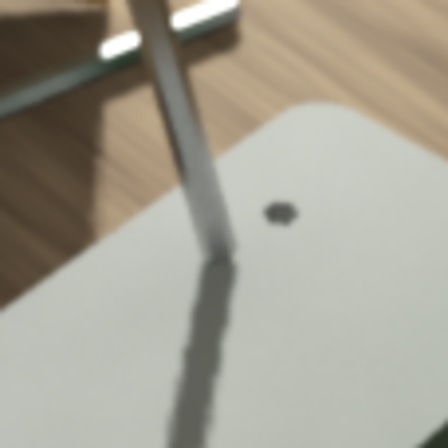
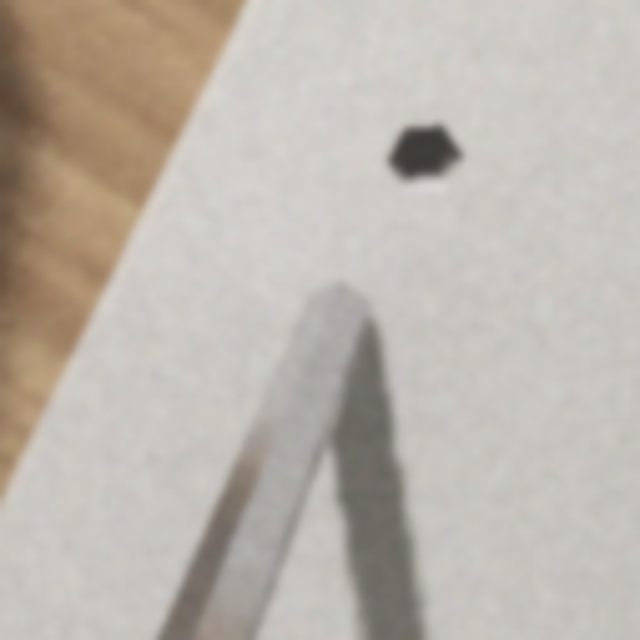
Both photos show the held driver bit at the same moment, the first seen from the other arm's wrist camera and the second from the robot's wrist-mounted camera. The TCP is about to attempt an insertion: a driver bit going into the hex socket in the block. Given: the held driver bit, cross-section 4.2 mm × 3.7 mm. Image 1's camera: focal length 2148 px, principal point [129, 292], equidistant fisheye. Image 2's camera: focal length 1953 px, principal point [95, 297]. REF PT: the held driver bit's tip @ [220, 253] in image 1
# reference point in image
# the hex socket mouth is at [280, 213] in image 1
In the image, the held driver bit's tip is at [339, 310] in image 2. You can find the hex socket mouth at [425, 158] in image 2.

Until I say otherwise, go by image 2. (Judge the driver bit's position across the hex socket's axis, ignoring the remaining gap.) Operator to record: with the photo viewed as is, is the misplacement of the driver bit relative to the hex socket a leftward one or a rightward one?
Leftward
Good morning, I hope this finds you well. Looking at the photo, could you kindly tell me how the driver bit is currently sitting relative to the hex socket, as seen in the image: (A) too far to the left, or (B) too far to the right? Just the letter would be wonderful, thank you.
A
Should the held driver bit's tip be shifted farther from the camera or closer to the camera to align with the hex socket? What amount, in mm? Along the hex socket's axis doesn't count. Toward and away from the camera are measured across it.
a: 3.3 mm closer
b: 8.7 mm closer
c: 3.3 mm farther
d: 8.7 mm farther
b
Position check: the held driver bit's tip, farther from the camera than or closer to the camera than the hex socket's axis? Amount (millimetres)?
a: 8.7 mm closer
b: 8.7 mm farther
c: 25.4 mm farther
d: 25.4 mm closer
b
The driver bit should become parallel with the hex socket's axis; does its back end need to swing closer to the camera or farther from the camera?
Closer
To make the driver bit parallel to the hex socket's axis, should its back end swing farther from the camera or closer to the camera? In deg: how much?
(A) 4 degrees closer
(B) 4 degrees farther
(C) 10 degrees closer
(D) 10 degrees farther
A
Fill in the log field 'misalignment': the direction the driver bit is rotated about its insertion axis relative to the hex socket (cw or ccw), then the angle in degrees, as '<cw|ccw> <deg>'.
ccw 24
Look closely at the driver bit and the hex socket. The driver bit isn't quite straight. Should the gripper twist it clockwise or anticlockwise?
clockwise
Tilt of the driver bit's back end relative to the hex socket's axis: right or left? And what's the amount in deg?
Left, 10 degrees
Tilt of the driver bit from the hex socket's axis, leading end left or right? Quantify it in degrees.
Right, 10 degrees
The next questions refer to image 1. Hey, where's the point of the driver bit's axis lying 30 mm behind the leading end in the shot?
[164, 60]
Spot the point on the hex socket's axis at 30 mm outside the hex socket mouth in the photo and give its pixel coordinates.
[283, 12]
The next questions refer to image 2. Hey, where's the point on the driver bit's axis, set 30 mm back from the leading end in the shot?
[230, 582]
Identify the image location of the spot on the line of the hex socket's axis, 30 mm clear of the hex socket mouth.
[458, 346]
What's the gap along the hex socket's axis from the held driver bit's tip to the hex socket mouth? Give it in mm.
0.5 mm
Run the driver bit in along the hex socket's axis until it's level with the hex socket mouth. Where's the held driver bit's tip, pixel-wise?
[339, 307]
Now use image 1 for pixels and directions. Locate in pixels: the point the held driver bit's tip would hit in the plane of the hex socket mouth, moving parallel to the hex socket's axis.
[220, 256]
